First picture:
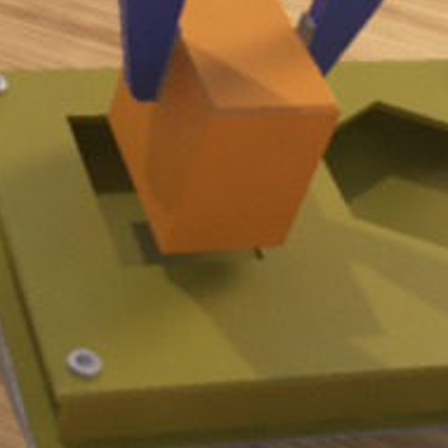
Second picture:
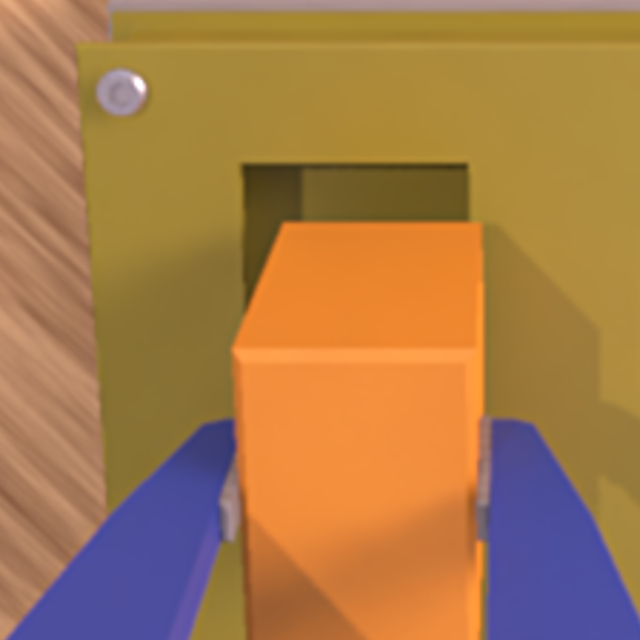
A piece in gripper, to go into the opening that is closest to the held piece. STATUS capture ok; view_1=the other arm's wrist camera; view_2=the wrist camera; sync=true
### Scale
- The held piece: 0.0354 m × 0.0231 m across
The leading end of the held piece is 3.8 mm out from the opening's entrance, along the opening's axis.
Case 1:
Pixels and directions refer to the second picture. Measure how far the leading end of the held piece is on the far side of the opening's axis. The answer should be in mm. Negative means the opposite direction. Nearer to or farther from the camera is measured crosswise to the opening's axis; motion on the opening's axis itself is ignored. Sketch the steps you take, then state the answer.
The second picture: leading end at (386, 359), opening at (357, 317)
The first picture: leading end at (191, 183), opening at (161, 185)
Let g be the gap along the axis, d the offset away from the second picture's camera, and s the offset to the right in the second picture
s ≈ 4.4 mm
In the second picture it looks 4.0 mm out along the axis: 0.43 g + 0.9 d - 0.03 s = 4.0
In the first picture it looks 2.0 mm out along the axis: 0.75 g - 0.63 d + 0.21 s = 2.0
Solving: g = 3.8 mm, d = 2.8 mm
Final answer: +2.8

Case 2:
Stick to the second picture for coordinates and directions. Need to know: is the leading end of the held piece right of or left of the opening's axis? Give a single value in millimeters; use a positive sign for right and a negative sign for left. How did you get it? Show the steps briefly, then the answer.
Leading end at (386, 359), opening at (357, 317)
Gap along the axis ≈ 3.8 mm
Pushed straight in, it lands at (388, 345)
Its miss has a component of 36.0 px right
Scale that way ≈ 8.2 px/mm
Offset = 36.0 / 8.2 = 4.4 mm
Final answer: +4.4

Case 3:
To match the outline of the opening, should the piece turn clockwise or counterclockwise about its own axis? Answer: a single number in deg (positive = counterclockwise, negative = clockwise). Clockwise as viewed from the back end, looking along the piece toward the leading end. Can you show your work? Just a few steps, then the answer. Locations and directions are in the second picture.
Across its leading end, its midline runs from (297, 359) to (474, 359)
Matched to the opening, that would run from (297, 359) to (474, 359)
So it's rolled about 0°
Final answer: 0

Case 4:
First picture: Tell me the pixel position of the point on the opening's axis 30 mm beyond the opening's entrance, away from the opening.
(202, 62)

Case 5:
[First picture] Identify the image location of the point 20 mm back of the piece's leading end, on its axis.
(219, 102)

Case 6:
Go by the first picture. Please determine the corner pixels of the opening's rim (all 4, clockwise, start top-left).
(65, 115), (196, 111), (264, 259), (121, 267)

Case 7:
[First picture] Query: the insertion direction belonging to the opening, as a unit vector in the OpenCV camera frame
[-0.13, 0.70, 0.71]

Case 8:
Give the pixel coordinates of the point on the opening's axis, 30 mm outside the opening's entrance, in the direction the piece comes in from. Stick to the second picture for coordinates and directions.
(328, 445)

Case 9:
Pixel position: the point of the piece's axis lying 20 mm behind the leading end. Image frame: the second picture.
(371, 446)

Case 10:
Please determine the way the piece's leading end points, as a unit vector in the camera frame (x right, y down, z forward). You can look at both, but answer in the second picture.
[0.00, -0.22, 0.97]

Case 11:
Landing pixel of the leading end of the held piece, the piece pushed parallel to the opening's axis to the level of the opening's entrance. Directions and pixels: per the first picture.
(185, 197)
